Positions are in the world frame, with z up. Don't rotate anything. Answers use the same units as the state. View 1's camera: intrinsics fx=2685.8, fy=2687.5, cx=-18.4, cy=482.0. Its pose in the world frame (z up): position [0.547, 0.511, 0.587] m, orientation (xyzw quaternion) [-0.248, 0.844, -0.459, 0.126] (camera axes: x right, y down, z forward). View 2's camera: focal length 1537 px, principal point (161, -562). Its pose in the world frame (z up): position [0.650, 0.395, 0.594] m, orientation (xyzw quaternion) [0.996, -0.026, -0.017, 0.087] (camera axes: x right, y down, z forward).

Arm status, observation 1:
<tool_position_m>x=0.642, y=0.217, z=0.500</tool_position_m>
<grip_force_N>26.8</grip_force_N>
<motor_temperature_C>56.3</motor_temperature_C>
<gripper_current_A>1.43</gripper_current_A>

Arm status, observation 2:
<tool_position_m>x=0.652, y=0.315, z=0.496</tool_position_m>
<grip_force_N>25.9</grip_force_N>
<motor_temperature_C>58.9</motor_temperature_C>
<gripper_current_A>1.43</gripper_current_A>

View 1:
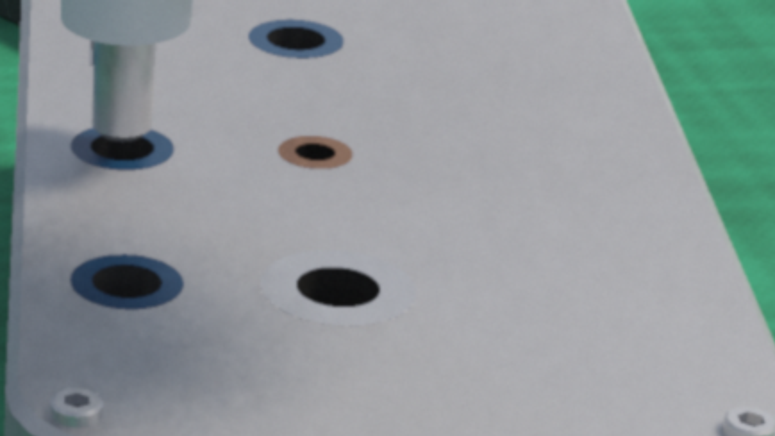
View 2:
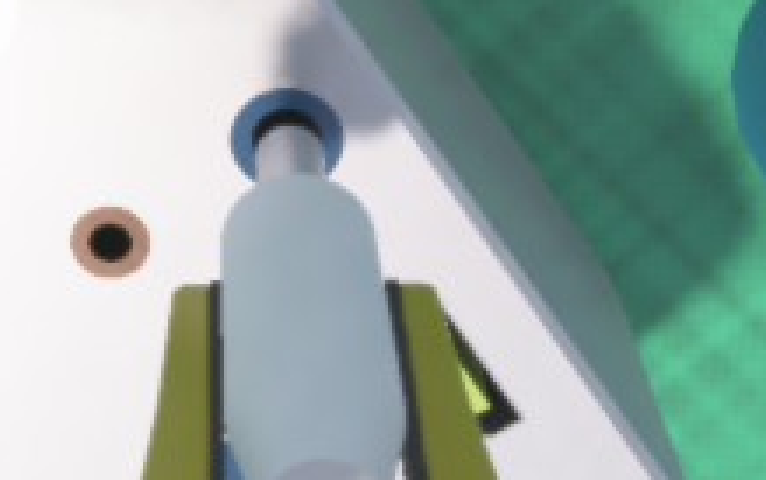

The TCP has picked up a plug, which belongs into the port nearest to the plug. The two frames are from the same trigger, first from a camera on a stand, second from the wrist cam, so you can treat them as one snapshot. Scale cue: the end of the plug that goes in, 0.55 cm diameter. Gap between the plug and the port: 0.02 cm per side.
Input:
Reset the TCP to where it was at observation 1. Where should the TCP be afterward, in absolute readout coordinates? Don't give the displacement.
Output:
x=0.642, y=0.217, z=0.500
